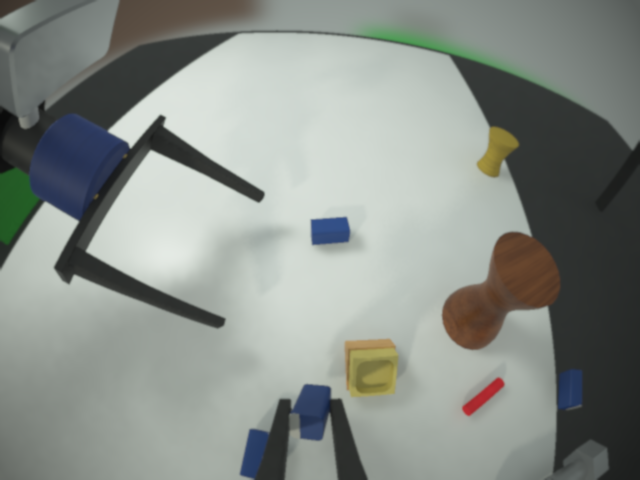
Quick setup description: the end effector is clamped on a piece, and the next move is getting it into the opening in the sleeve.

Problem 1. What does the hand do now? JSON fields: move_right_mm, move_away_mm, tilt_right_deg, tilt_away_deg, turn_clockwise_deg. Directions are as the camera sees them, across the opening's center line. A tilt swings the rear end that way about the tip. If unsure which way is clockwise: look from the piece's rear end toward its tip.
{"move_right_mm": 33.2, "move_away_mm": 0.2, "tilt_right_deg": 12, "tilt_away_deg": 1, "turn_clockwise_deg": 0}

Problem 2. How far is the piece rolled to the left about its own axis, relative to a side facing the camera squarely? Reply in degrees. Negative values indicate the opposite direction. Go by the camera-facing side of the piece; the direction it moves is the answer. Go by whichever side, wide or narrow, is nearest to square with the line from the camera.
15
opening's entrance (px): [374, 377]
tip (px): [317, 396]
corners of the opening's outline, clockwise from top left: [356, 361], [394, 359], [391, 391], [355, 394]
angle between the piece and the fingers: 12 deg
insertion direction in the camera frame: [-0.02, 0.00, 1.00]
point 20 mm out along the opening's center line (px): [383, 394]
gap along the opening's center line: 6.0 mm
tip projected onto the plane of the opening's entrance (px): [316, 390]
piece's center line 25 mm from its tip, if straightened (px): [318, 422]
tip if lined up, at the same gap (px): [377, 382]
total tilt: 12 deg
